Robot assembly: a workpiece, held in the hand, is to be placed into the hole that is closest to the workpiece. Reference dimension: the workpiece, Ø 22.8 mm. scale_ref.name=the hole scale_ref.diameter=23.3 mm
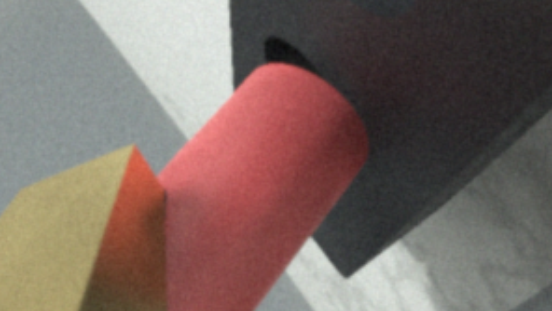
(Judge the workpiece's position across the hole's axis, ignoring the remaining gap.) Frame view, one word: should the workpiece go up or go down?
up

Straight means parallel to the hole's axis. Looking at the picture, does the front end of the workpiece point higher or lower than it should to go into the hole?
higher

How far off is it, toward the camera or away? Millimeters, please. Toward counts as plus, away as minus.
+5.2 mm

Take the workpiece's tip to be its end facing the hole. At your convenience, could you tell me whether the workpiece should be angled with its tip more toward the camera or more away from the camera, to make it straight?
Toward
